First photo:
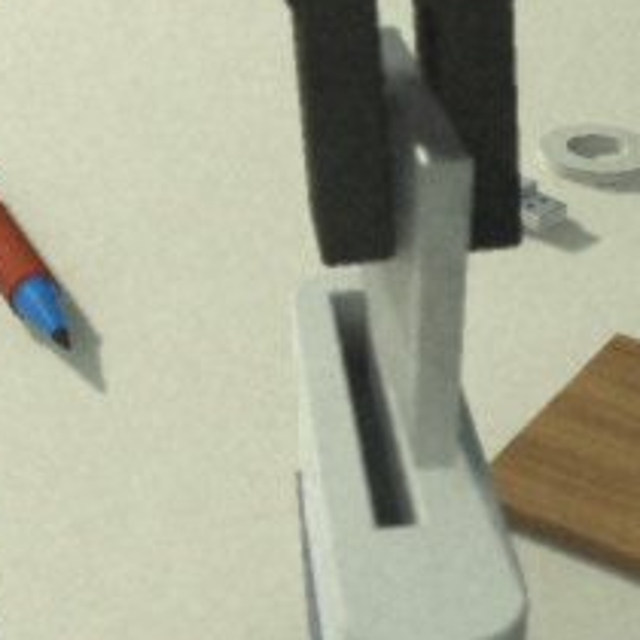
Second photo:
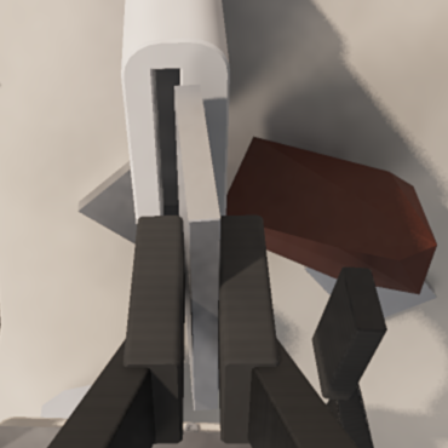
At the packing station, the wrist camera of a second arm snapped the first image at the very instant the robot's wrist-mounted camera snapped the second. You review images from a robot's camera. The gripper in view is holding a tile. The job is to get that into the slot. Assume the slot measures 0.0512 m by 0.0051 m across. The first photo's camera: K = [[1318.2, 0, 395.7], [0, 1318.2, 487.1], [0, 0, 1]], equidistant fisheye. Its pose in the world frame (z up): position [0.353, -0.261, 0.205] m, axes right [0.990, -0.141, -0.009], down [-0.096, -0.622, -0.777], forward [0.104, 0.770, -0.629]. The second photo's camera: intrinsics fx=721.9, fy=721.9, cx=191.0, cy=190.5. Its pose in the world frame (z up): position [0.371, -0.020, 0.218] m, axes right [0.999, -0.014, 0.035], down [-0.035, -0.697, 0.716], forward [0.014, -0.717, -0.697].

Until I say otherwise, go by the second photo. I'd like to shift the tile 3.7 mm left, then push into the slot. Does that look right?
No. Tilt the tile's tail end 2° left and 4° farther from the camera, pivoting on its leading end. Then make that move, and guide it straight in.
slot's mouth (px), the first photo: [371, 393]
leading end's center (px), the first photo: [400, 355]
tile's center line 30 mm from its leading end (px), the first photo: [407, 125]
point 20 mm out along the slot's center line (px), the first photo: [367, 254]
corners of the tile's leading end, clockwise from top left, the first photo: [357, 268], [390, 266], [455, 468], [413, 470]
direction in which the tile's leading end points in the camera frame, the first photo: [-0.02, 0.82, 0.57]
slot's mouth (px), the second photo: [171, 170]
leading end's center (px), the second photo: [189, 189]
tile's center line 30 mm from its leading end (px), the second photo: [202, 304]
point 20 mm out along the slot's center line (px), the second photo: [172, 243]
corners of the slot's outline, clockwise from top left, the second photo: [152, 70], [180, 69], [185, 248], [164, 249]
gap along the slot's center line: 5.6 mm
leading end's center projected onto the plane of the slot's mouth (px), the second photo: [188, 170]
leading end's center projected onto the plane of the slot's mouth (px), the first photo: [400, 392]
